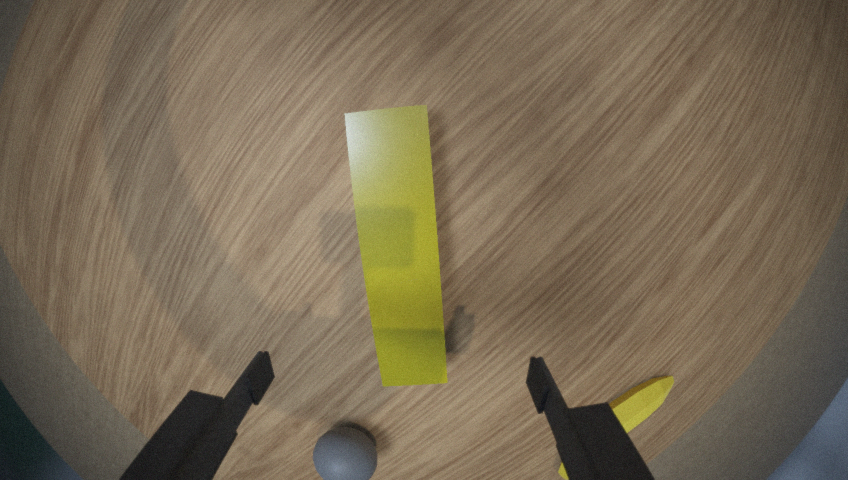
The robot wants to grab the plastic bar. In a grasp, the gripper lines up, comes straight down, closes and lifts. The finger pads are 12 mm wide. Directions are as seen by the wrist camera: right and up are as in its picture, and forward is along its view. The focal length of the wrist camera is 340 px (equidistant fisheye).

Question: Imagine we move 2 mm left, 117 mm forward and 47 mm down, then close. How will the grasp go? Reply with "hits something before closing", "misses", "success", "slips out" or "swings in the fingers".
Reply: slips out

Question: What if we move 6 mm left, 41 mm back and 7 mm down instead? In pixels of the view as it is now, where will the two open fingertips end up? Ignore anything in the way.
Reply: (202, 426) and (545, 447)

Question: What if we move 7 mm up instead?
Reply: (270, 345) and (529, 350)

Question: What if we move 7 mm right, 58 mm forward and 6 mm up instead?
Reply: (328, 317) and (509, 318)

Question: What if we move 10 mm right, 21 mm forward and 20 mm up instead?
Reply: (311, 303) and (539, 304)
